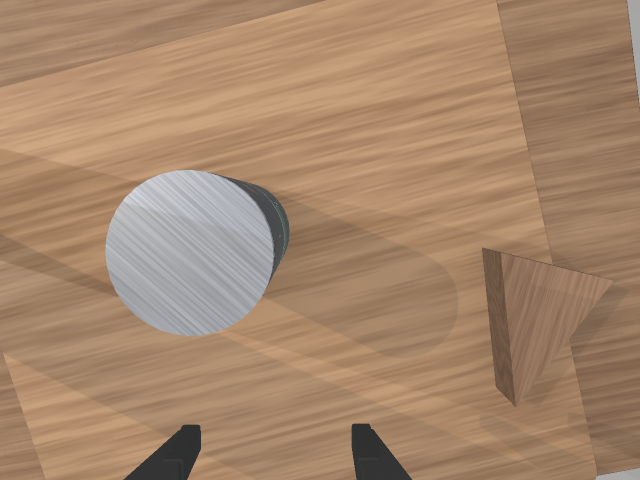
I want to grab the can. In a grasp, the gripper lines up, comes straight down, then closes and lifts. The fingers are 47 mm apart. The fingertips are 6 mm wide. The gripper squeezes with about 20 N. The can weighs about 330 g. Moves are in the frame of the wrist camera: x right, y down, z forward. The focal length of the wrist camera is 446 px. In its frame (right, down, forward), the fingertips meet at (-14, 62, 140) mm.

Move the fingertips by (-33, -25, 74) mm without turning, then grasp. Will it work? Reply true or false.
false

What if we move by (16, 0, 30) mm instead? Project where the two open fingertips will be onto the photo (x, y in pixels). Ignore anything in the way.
(263, 402) and (387, 401)

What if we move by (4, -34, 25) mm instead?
(228, 315) and (356, 314)

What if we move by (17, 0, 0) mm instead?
(256, 436) and (406, 435)

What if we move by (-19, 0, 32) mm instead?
(173, 400) and (295, 399)

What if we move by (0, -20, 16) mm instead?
(213, 360) and (348, 359)

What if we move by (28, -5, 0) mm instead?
(291, 422) and (441, 421)

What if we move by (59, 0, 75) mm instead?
(364, 368) and (462, 367)
